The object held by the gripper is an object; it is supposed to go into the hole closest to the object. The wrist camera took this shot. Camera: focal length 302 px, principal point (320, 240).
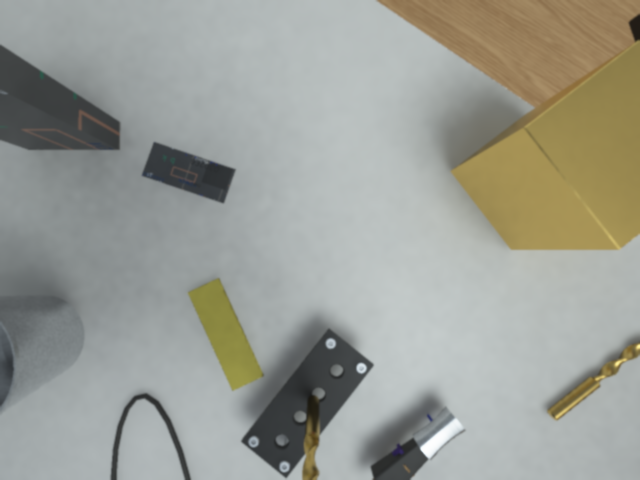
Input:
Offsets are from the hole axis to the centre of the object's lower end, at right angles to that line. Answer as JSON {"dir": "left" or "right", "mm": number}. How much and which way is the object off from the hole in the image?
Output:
{"dir": "left", "mm": 3}
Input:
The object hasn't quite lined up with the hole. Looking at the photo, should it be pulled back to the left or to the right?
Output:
It should be pulled back to the right.
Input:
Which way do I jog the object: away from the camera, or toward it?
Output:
toward
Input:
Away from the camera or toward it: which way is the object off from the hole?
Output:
away
